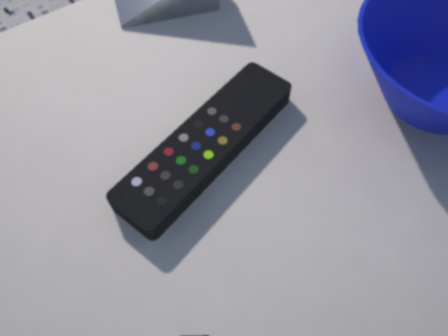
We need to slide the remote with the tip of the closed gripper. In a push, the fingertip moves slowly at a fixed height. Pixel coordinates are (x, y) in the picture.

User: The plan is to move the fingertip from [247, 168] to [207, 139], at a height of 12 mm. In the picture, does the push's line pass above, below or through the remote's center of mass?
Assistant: Through it

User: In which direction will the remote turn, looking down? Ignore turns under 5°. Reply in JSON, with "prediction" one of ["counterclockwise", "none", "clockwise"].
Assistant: {"prediction": "none"}
